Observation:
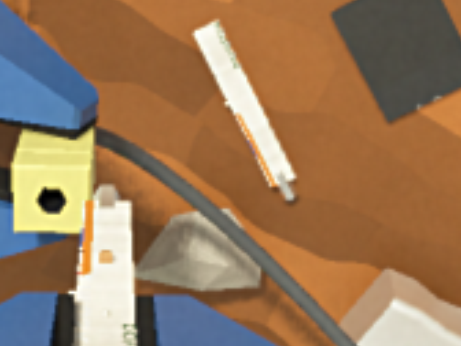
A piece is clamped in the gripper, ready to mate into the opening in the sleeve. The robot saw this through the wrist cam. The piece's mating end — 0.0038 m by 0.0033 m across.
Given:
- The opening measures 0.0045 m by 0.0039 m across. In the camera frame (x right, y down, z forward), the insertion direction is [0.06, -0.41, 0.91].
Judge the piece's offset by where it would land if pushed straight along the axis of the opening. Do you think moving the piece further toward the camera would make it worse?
Yes
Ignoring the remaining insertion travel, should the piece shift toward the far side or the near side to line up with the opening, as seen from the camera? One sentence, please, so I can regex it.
It should shift toward the far side.
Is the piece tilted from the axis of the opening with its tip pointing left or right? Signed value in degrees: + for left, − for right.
1
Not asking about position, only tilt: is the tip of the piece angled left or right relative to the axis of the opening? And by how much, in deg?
1° left
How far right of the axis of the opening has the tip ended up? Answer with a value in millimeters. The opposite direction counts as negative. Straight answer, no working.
8.1
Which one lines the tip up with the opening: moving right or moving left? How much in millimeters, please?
8.1 mm left
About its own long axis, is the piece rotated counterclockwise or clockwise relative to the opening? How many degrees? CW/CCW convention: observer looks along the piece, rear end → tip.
Unclear from this view: probably between 11° clockwise and 18° counterclockwise. A closer look or another angle would help.
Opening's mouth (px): (51, 200)
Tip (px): (106, 195)
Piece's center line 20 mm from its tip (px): (105, 256)
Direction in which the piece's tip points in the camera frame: [0.05, -0.41, 0.91]
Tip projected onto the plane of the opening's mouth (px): (106, 194)
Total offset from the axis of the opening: 8.4 mm
